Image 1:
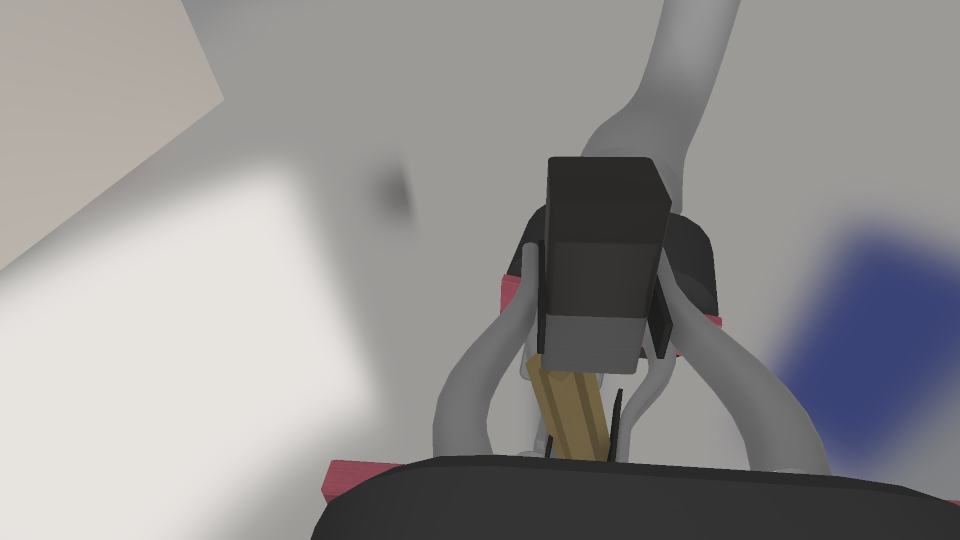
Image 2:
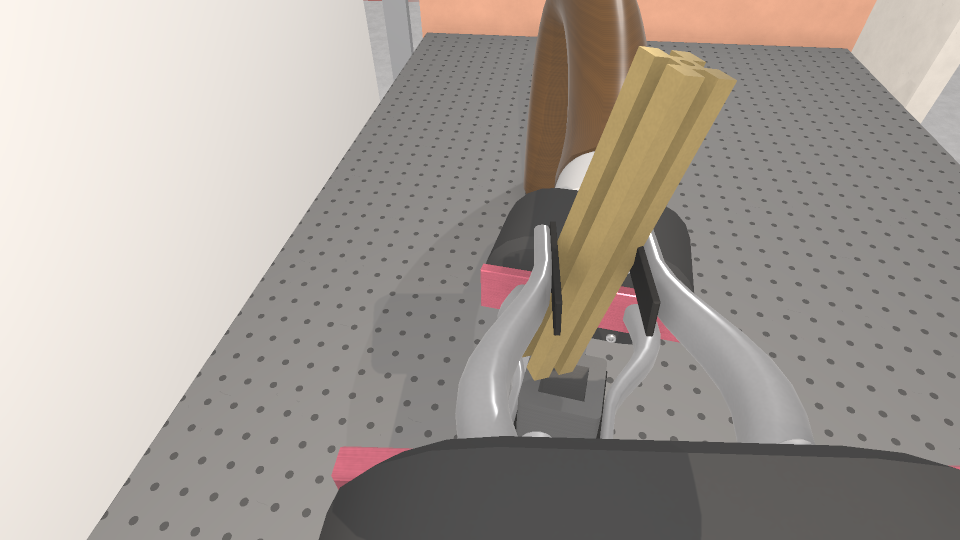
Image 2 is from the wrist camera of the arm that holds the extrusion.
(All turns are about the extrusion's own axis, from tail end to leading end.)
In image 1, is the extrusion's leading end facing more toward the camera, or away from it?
toward
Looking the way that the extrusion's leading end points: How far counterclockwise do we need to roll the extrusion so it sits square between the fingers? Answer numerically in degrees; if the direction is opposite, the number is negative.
-28
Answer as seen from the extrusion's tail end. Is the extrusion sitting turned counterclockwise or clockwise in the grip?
counterclockwise
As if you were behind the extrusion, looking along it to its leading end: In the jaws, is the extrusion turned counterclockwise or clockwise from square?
counterclockwise
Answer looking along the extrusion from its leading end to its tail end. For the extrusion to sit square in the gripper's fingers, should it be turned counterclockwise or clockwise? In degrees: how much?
counterclockwise, 28°
